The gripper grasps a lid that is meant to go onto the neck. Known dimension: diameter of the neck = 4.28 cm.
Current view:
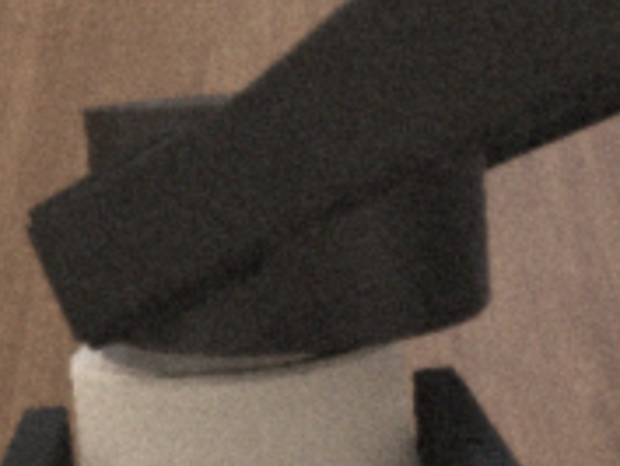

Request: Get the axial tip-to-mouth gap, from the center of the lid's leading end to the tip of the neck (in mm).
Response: 4.1 mm
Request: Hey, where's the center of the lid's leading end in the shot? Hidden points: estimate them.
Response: (297, 310)
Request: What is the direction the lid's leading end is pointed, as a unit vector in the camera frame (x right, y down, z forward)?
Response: [0.07, 0.99, 0.14]
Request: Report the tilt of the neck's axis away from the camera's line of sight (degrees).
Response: 78°
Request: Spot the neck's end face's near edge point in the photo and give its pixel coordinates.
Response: (234, 374)
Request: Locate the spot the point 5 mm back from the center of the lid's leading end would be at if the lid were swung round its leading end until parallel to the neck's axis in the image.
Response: (293, 270)
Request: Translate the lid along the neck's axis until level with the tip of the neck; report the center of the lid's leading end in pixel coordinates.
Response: (300, 342)
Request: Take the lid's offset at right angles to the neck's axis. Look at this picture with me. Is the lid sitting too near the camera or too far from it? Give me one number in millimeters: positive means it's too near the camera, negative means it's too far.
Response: +7.0 mm
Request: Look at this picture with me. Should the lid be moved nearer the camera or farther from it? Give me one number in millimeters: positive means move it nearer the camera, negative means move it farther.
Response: -7.0 mm
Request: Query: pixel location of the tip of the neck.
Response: (235, 336)
